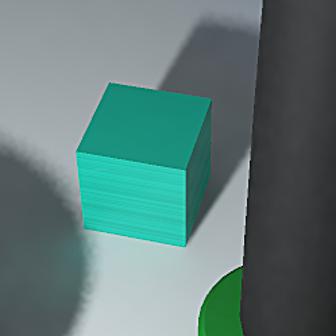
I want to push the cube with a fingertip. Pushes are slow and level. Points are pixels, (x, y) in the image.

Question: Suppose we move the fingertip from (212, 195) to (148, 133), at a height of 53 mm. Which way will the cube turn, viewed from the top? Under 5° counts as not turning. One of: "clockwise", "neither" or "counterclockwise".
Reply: clockwise
